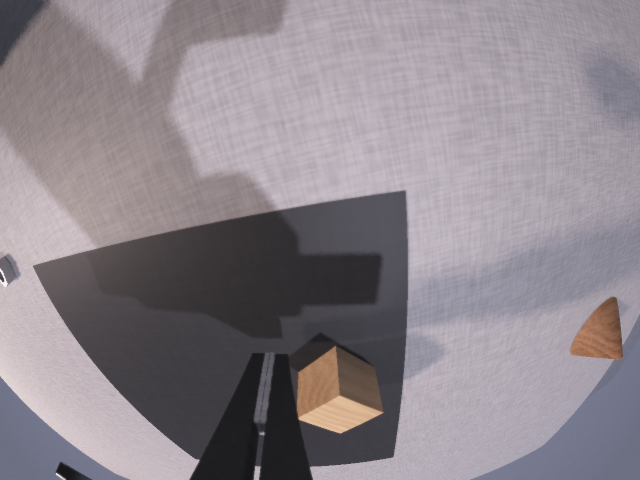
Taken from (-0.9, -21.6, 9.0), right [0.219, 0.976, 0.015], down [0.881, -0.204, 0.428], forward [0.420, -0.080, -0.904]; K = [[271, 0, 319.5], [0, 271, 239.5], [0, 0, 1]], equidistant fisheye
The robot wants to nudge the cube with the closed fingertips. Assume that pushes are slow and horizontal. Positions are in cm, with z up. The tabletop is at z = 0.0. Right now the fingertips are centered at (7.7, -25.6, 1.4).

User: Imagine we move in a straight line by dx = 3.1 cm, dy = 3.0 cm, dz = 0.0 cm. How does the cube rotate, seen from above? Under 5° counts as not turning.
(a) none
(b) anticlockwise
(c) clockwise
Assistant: c
